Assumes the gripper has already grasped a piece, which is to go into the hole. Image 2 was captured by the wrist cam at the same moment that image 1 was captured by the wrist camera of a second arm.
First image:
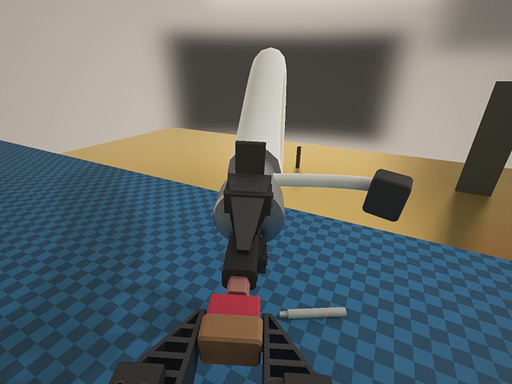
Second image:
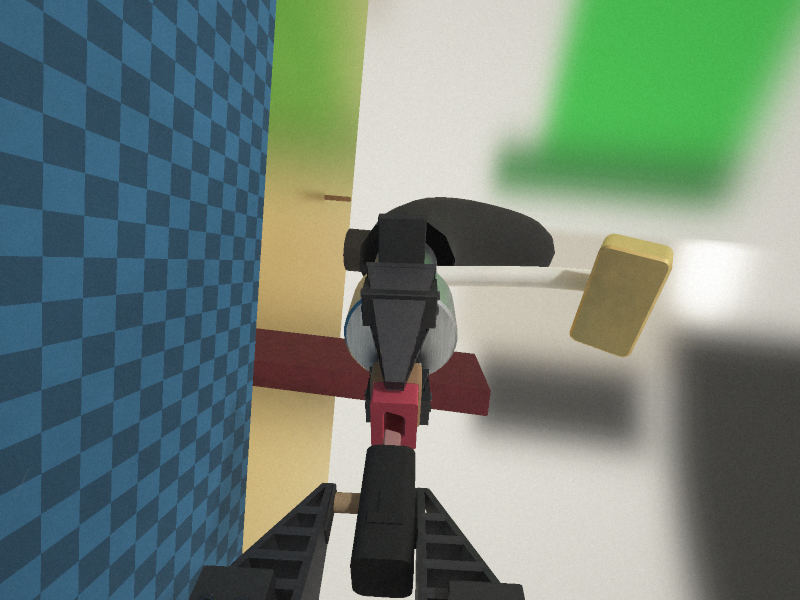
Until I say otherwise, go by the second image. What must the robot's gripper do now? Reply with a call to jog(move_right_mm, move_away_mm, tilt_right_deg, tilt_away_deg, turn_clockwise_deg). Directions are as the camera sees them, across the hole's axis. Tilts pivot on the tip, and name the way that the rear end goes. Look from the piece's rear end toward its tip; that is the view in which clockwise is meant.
jog(0.0, 0.0, 0, 0, 0)
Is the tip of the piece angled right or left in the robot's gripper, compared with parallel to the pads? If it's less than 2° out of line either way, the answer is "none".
none
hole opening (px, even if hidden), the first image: [235, 306]
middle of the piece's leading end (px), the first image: [237, 295]
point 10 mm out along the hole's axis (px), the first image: [237, 290]
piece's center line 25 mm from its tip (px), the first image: [241, 261]
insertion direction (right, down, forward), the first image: [-0.04, 0.49, -0.87]
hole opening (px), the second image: [393, 427]
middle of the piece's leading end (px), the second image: [392, 441]
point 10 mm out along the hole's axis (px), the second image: [392, 447]
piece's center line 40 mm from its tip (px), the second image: [384, 552]
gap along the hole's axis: 6.9 mm
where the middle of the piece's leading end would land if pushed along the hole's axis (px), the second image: [393, 427]
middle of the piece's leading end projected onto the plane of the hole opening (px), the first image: [235, 306]
